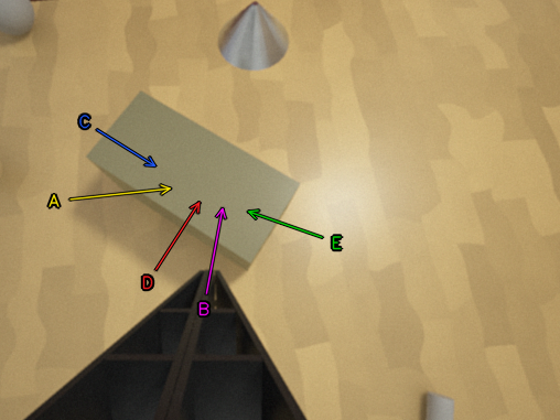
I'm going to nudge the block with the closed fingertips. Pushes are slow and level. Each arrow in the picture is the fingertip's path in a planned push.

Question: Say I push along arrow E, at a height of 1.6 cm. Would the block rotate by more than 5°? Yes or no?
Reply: No
